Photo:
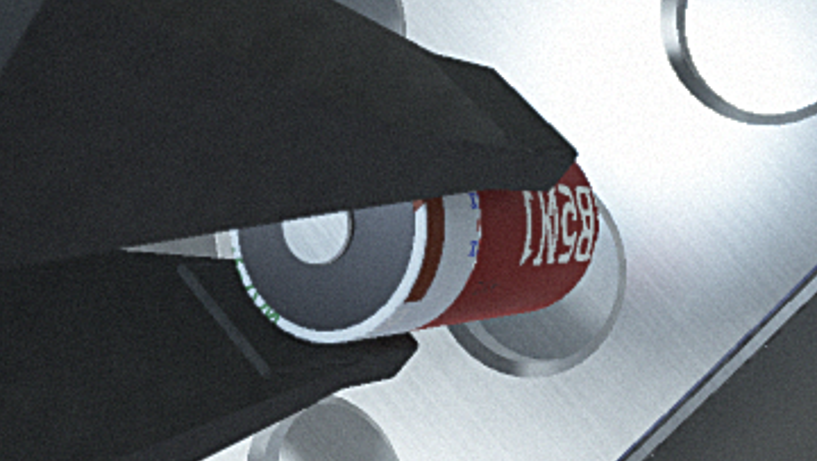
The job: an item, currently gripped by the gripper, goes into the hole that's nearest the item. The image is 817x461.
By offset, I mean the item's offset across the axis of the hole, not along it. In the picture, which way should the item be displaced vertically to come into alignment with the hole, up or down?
Down

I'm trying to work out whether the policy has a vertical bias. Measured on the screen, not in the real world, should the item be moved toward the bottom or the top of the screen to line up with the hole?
Bottom

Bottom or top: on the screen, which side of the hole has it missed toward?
top

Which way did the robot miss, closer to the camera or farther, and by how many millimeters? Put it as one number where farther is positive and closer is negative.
-3 mm

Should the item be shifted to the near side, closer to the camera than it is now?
No
